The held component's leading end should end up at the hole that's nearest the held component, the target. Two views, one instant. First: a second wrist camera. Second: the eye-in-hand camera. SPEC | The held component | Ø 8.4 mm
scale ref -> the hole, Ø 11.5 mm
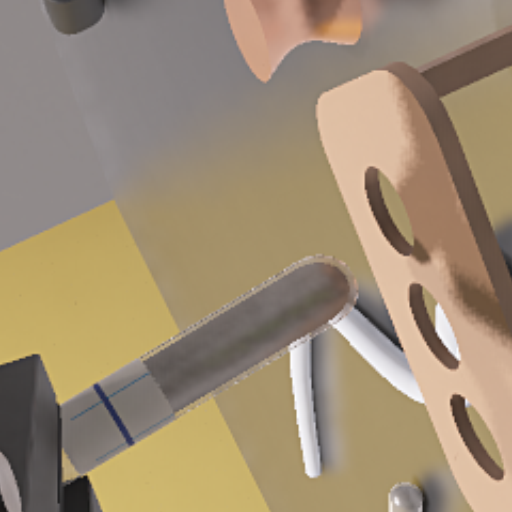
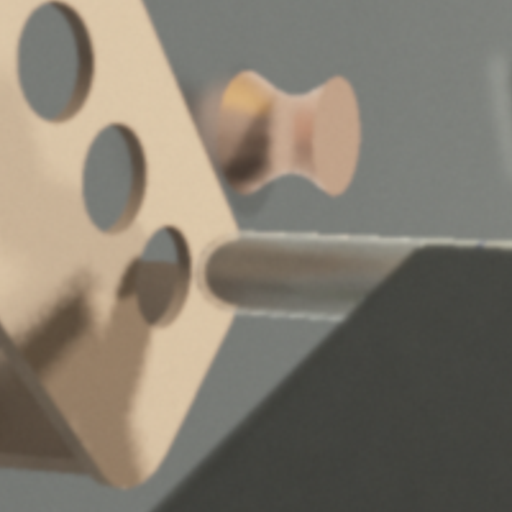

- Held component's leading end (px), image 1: [349, 272]
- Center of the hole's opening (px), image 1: [388, 211]
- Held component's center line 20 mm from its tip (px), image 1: [201, 362]
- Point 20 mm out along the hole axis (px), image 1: [227, 281]
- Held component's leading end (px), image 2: [204, 270]
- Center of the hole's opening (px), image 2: [165, 276]
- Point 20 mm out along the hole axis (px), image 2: [337, 286]
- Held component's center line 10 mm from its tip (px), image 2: [286, 274]
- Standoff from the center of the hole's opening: 7.2 mm
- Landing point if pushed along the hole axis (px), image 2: [141, 266]
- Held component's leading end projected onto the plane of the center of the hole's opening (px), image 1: [409, 246]
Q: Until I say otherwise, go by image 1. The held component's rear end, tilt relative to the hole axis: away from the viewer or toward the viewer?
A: Toward
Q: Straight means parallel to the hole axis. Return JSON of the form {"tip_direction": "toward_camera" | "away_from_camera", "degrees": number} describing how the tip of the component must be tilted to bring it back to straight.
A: {"tip_direction": "toward_camera", "degrees": 4.6}
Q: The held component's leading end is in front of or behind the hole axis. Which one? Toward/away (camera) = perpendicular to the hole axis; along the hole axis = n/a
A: In front
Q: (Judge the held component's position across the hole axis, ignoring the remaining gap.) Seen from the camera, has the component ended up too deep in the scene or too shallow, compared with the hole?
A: Too shallow
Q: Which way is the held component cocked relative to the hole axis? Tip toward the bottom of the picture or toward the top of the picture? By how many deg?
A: 7.8° up
